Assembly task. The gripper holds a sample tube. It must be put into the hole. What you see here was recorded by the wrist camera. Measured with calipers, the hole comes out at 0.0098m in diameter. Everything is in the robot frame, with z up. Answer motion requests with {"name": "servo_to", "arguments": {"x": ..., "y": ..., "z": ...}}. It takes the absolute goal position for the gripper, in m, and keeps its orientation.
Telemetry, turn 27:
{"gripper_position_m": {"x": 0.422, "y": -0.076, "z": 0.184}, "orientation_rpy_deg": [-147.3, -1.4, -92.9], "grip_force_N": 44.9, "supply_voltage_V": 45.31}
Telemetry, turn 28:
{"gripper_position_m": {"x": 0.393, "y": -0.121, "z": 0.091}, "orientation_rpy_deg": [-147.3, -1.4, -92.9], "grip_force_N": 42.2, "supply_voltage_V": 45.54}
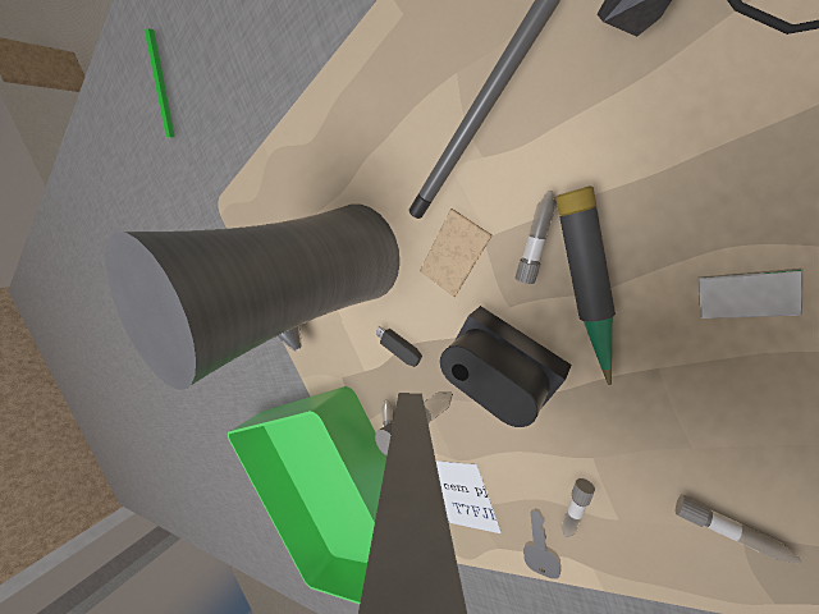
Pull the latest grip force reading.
42.2 N
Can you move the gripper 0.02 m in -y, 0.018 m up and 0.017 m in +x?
{"name": "servo_to", "arguments": {"x": 0.410, "y": -0.141, "z": 0.109}}
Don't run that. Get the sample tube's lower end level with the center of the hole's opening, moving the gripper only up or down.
{"name": "servo_to", "arguments": {"x": 0.393, "y": -0.121, "z": 0.072}}
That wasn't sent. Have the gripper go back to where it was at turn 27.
{"name": "servo_to", "arguments": {"x": 0.422, "y": -0.076, "z": 0.184}}
